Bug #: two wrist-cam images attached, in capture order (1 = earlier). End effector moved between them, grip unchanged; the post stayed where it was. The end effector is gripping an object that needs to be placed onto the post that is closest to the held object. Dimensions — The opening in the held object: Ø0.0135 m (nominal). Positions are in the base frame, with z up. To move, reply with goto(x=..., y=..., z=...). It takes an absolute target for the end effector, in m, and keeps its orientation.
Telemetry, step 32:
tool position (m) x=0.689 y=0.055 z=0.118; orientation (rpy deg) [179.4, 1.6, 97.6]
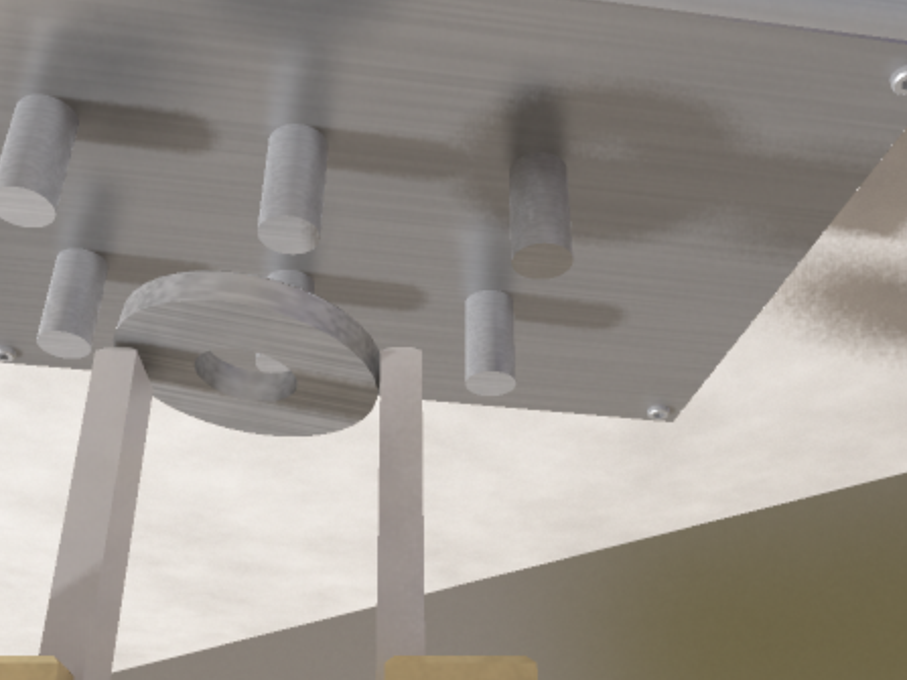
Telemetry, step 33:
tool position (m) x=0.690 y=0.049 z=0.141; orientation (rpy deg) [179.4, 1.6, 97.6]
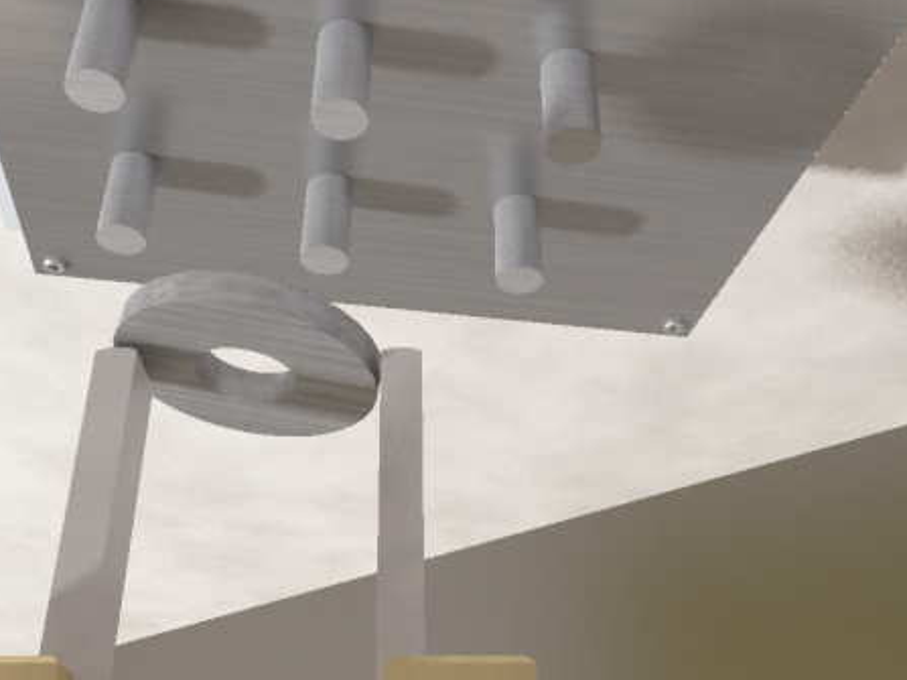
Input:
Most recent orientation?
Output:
[179.4, 1.6, 97.6]
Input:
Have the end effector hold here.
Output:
goto(x=0.690, y=0.049, z=0.141)
